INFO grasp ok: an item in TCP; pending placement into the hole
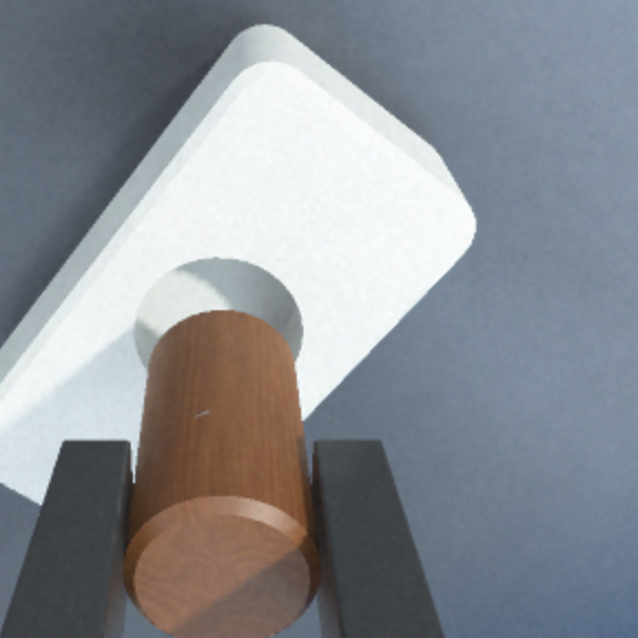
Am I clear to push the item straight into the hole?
Yes. It's lined up and straight, so slide it straight in.
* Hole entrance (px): (218, 334)
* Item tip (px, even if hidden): (222, 370)
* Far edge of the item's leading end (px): (221, 423)
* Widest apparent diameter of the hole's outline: 169 px
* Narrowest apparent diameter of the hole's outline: 147 px
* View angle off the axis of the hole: 29°
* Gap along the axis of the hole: 10 mm
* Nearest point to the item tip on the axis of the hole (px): (218, 365)
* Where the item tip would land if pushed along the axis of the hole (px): (222, 339)
